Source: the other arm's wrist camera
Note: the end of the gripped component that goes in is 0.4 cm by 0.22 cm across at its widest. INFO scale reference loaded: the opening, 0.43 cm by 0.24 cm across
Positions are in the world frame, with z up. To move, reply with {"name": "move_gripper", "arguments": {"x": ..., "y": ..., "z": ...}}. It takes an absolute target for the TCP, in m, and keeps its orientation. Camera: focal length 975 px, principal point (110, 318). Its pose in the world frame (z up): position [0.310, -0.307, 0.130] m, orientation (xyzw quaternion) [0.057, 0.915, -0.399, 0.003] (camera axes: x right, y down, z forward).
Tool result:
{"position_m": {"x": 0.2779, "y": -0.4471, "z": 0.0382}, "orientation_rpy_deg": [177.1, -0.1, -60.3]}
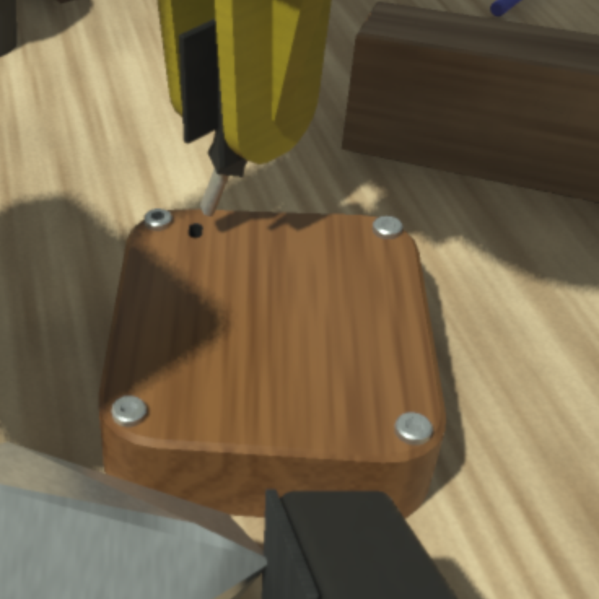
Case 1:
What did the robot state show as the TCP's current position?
{"x": 0.2779, "y": -0.4471, "z": 0.0382}
